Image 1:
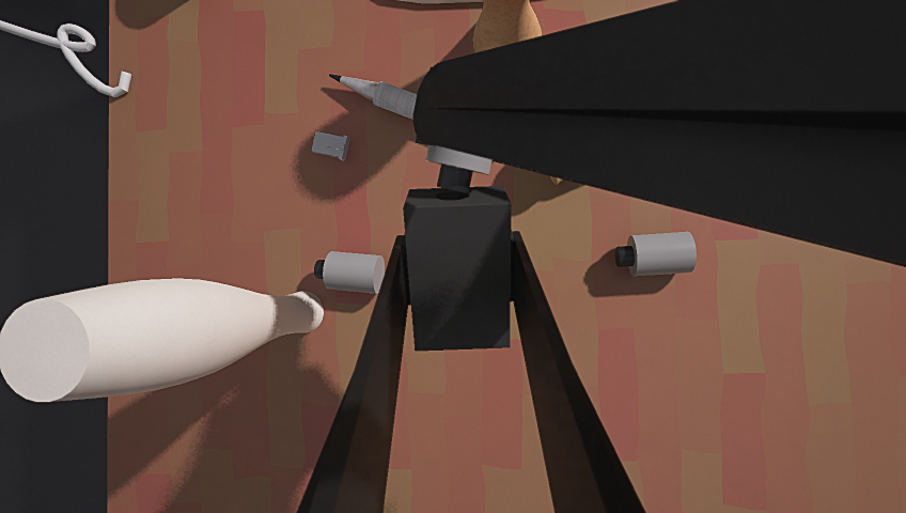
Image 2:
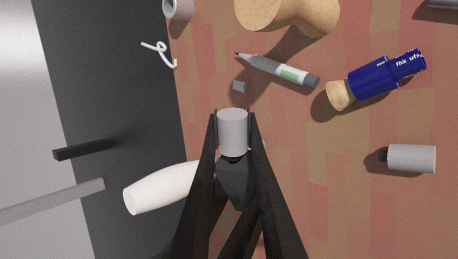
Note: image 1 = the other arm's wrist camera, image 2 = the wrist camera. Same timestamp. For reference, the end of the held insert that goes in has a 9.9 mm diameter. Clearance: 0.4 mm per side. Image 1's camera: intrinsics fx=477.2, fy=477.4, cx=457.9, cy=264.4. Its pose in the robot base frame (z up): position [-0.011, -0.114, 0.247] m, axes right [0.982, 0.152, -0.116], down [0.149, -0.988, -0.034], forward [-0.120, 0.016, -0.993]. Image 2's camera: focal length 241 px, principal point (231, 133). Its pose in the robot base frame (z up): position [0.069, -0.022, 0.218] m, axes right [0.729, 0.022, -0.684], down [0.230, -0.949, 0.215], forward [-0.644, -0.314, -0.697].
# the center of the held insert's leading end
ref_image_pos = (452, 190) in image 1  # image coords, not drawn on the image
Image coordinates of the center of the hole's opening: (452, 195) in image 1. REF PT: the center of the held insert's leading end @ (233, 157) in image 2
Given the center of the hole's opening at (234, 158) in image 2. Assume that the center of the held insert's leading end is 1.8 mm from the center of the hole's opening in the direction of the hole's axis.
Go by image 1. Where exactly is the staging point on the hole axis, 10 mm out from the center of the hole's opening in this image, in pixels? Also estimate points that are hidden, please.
(450, 163)
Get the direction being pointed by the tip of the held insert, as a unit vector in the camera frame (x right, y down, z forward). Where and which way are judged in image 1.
[-0.22, 0.96, 0.17]
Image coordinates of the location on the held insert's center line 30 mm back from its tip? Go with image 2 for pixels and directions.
(232, 117)
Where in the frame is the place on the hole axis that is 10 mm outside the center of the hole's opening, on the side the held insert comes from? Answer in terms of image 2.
(229, 147)
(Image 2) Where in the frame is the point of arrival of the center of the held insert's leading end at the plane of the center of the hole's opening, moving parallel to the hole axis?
(234, 159)
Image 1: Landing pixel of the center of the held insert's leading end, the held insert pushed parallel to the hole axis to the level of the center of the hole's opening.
(452, 196)
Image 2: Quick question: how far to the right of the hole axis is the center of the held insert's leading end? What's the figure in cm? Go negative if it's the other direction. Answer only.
-0.02
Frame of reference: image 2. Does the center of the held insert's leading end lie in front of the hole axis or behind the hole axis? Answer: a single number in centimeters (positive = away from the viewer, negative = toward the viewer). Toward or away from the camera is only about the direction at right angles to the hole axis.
-0.03
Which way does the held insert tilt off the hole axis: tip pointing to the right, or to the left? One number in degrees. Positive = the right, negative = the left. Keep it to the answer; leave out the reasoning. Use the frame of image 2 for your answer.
-20
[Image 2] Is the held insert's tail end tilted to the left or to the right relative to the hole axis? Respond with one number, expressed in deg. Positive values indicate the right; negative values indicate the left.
20
